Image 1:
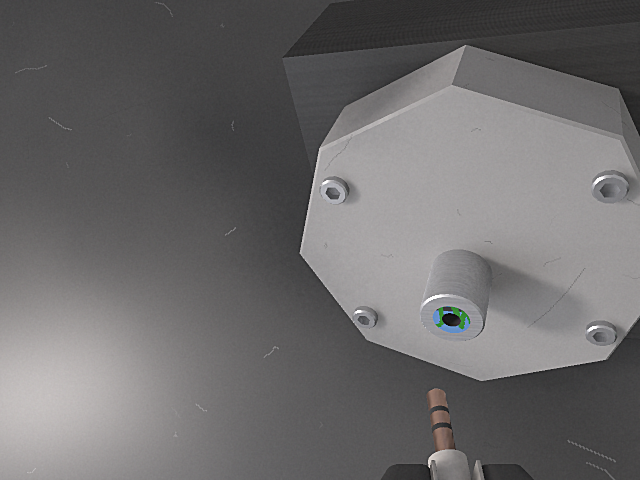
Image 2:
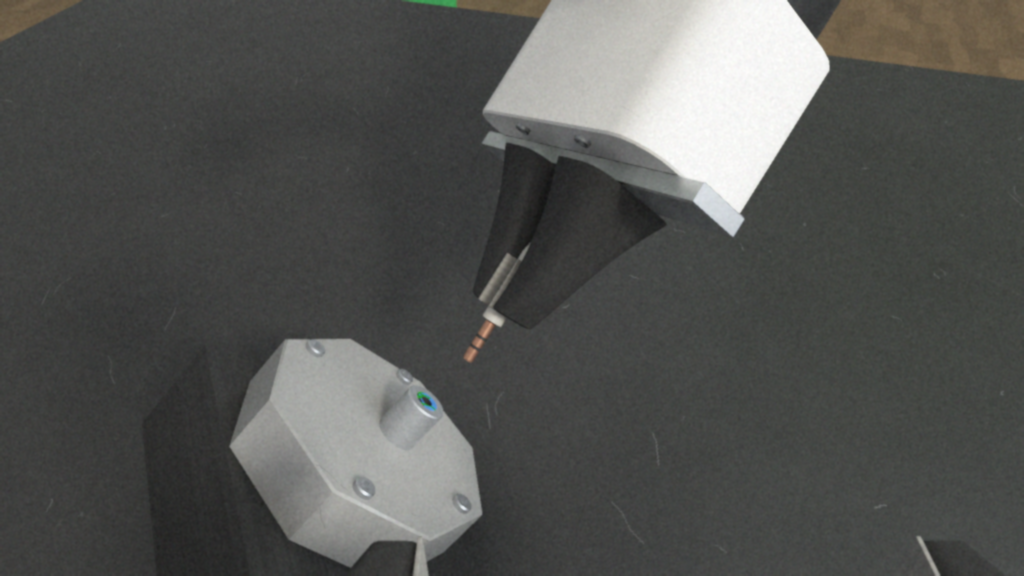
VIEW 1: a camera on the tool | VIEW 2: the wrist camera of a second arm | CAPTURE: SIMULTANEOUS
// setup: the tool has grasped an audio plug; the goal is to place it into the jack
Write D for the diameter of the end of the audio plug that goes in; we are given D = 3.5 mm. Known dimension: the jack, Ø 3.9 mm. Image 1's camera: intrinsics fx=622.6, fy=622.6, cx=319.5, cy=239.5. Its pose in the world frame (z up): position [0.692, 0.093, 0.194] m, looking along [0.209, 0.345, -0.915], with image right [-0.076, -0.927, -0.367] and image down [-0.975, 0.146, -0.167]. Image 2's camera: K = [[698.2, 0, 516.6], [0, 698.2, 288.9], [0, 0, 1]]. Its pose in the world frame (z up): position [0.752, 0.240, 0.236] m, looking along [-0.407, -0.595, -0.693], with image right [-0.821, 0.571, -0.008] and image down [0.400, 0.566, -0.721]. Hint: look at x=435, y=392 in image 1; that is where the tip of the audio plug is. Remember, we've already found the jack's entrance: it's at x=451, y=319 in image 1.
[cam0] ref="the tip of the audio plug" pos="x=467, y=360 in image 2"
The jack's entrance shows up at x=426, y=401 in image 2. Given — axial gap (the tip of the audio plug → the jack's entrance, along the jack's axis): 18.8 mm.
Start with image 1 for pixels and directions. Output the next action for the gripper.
Swing the audio plug's tail end 18 deg to the left, pivoting on its tip. Move the audio plug 0.6 mm nearer to the camera. Then slide it straight in.
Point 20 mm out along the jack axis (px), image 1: x=434, y=396
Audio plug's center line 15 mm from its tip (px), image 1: x=448, y=465
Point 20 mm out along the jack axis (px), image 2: x=468, y=356
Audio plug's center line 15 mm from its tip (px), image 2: x=493, y=318
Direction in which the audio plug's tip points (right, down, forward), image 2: [-0.53, 0.85, 0.00]
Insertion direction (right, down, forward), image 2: [-0.66, 0.71, 0.25]
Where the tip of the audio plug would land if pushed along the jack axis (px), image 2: x=428, y=401
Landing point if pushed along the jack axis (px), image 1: x=450, y=321
